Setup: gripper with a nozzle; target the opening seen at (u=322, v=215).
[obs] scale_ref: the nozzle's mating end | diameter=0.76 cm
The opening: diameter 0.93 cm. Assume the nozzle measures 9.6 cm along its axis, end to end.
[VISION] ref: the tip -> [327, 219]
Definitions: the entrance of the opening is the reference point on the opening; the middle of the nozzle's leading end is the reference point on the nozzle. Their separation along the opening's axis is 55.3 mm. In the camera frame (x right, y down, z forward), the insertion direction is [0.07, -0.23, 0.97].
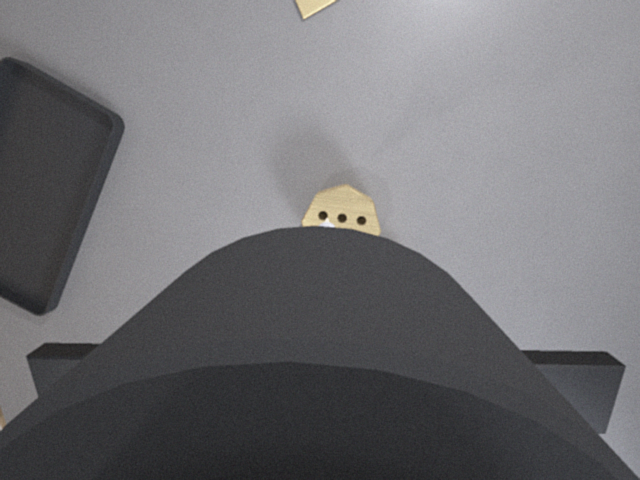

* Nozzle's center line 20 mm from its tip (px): [326, 225]
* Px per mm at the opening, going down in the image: 1.1
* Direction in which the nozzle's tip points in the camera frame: [0.03, -0.28, 0.96]
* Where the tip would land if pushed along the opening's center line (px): [330, 209]
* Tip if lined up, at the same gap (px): [318, 226]
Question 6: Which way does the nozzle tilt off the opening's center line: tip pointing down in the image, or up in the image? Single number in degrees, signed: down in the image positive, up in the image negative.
-3
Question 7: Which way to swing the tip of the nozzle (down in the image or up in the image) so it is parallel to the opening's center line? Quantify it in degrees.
Down, 3°
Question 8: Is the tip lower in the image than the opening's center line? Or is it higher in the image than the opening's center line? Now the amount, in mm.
Higher, 6.1 mm
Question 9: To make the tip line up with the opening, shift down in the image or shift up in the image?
Down
